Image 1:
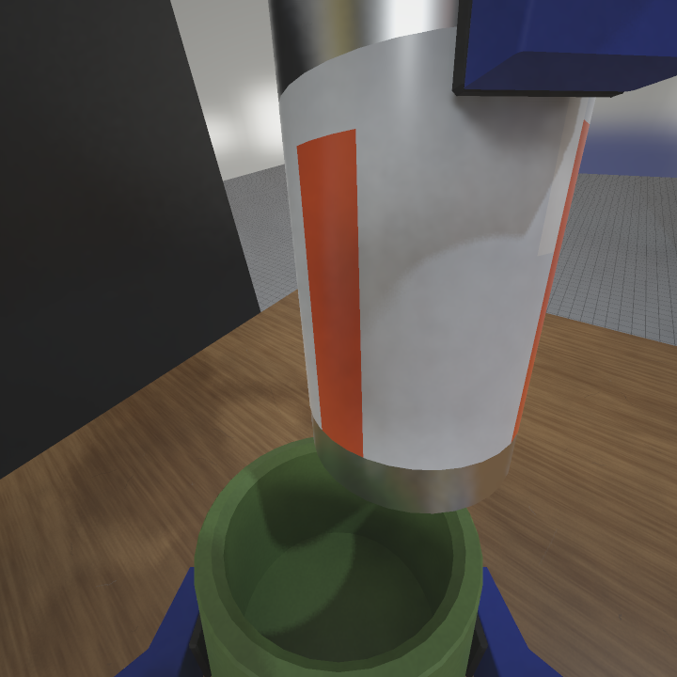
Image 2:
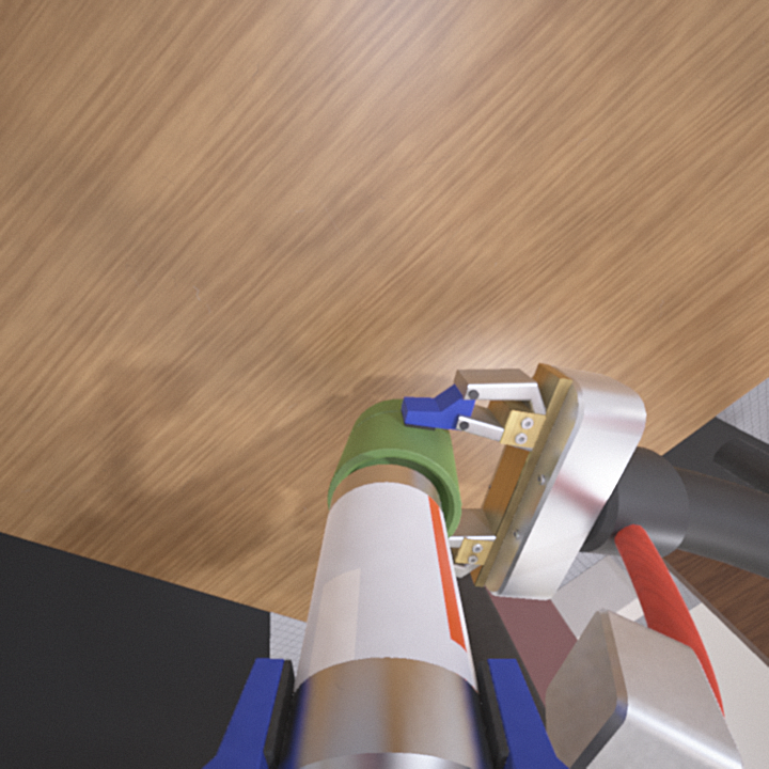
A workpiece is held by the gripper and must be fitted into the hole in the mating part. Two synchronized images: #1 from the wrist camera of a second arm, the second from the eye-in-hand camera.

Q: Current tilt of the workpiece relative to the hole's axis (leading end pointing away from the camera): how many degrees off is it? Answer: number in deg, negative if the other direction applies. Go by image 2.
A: -3.5
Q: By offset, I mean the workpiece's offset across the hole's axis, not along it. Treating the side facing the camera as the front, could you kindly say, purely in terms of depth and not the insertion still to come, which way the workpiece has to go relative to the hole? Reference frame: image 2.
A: Toward the back
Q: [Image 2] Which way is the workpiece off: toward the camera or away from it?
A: Toward the camera, 15.0 mm.
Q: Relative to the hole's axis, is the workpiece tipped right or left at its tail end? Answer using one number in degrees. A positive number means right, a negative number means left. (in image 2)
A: +6.1
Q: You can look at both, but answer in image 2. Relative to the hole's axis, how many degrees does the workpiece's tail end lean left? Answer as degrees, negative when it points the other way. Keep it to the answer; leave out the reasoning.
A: -6.1
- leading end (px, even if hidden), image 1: [405, 435]
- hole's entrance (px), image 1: [338, 512]
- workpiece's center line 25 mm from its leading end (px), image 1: [410, 328]
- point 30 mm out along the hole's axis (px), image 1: [338, 387]
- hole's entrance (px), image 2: [393, 507]
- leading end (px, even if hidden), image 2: [385, 504]
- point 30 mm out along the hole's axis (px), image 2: [386, 567]
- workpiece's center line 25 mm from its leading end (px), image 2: [385, 566]
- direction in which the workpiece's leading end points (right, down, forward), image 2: [0.00, -0.42, 0.91]
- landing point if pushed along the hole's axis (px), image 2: [389, 477]
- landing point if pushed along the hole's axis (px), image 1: [401, 495]
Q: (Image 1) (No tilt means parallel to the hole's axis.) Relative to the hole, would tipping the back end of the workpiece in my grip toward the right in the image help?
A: Yes
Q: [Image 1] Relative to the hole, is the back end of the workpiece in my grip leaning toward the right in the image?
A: No
